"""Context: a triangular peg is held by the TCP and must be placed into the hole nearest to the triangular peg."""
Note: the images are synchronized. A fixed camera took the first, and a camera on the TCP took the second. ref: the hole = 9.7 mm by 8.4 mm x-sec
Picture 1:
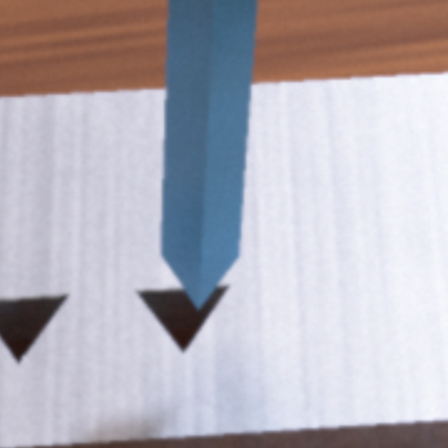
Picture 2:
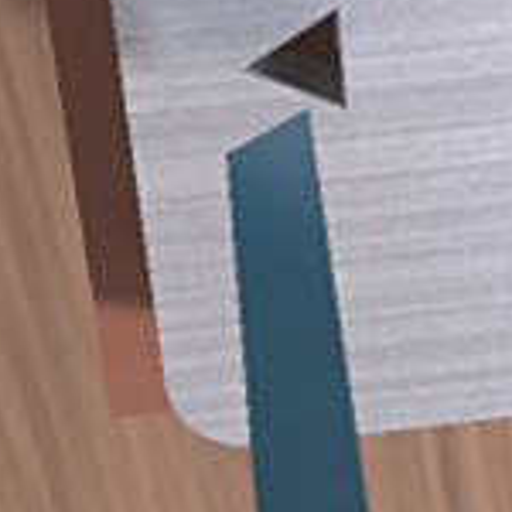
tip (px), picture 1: (199, 273)
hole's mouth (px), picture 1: (182, 309)
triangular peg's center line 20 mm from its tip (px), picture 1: (206, 140)
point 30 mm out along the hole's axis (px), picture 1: (160, 117)
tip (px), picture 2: (282, 149)
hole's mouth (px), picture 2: (309, 62)
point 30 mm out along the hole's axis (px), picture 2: (340, 264)
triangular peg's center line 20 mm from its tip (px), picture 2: (303, 315)
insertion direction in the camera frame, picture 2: [-0.10, -0.45, 0.89]
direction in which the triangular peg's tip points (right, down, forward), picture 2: [-0.11, -0.54, 0.84]
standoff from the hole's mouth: 9.8 mm
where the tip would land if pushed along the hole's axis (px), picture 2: (275, 89)
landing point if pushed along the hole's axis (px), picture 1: (205, 332)

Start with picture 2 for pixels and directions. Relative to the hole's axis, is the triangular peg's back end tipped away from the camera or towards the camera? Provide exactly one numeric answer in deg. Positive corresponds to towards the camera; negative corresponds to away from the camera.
-6

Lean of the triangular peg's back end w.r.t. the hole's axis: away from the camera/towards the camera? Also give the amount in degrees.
6° away

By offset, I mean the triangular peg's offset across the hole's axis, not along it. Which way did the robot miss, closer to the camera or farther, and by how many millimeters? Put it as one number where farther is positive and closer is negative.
+2.2 mm

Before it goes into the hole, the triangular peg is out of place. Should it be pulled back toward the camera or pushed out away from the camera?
Pulled back

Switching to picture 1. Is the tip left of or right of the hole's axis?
right
